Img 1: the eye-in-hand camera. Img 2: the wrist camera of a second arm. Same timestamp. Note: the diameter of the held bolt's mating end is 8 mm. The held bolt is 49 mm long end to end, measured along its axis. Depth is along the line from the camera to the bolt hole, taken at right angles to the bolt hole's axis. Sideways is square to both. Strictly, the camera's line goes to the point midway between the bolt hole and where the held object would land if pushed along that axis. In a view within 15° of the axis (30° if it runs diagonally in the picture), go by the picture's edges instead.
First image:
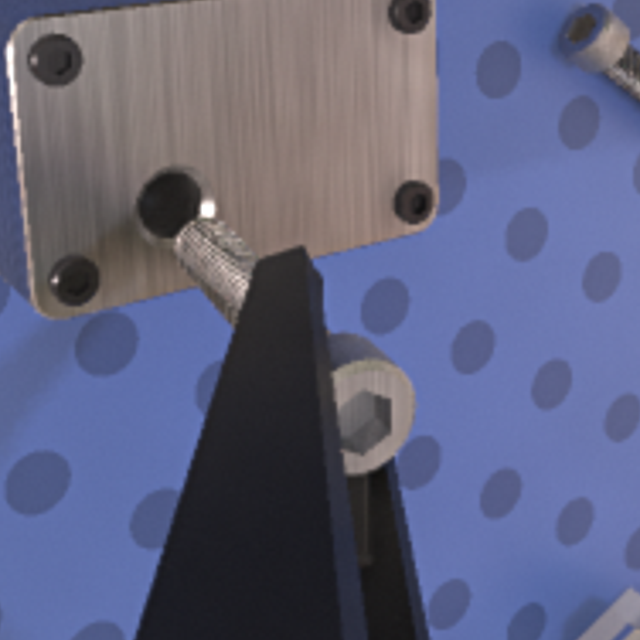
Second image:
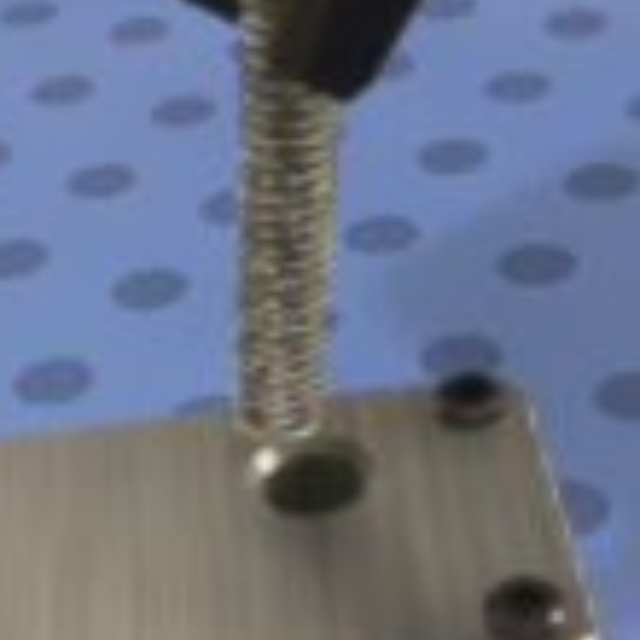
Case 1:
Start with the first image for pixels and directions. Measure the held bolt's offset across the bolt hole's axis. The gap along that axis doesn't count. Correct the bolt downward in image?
No
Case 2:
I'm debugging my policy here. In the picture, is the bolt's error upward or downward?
Downward
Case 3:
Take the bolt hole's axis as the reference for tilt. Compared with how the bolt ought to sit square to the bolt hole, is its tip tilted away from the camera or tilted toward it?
Away from the camera
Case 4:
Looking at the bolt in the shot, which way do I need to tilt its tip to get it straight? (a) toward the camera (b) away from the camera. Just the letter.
a
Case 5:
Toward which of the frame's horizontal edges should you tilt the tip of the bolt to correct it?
Toward the bottom edge
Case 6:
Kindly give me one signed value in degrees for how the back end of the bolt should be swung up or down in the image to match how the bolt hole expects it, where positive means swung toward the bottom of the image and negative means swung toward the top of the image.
-8°
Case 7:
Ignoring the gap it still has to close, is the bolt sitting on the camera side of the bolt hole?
No
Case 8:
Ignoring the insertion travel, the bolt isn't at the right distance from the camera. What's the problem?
It's too far from the camera.
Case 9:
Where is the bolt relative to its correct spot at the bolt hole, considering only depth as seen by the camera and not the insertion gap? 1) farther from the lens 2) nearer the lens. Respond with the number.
1
